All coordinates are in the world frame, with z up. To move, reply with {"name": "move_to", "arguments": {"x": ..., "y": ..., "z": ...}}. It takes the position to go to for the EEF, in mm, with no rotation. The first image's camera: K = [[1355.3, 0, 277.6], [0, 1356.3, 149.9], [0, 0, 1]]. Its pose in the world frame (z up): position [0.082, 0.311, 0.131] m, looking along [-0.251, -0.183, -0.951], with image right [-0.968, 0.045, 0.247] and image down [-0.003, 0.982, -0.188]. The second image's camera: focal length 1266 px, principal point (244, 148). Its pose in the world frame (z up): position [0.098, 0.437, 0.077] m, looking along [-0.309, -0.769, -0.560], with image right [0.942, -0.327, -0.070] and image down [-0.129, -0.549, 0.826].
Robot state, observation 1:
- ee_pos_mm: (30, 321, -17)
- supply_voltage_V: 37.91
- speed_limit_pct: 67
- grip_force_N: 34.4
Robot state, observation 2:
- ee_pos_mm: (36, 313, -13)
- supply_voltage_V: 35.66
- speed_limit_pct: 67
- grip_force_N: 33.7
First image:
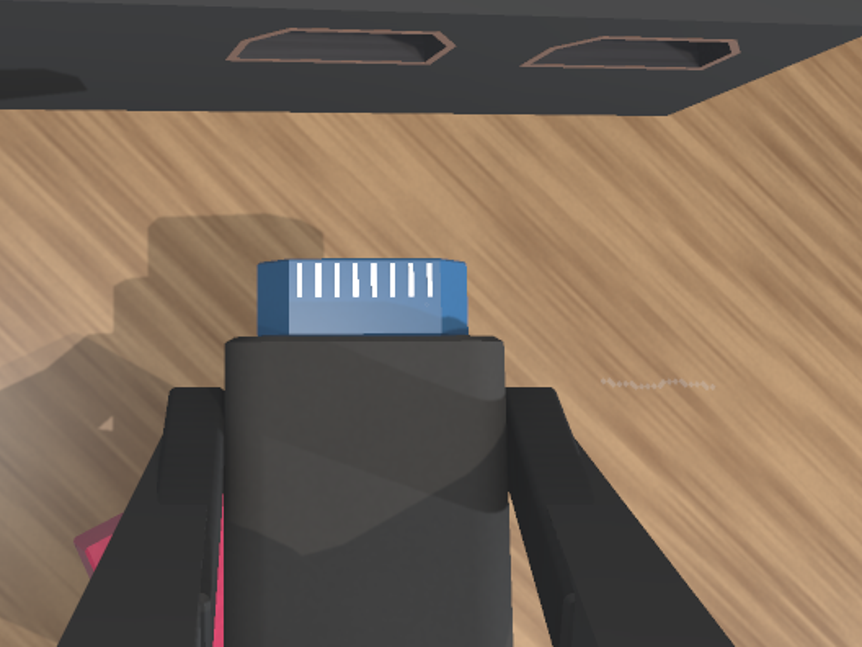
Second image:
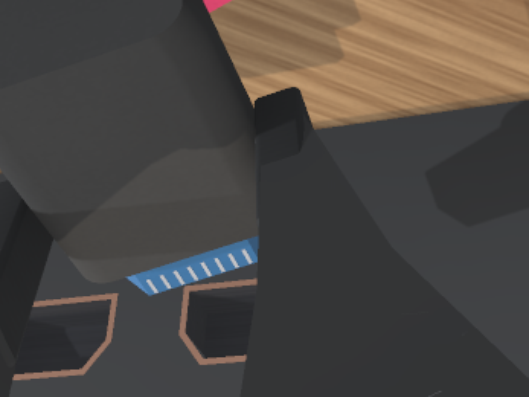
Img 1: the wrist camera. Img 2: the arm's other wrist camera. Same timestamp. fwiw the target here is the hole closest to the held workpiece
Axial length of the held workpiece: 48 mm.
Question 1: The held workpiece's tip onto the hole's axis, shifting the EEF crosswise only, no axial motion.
{"name": "move_to", "arguments": {"x": 36, "y": 313, "z": -14}}
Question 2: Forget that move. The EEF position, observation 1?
(30, 321, -17)
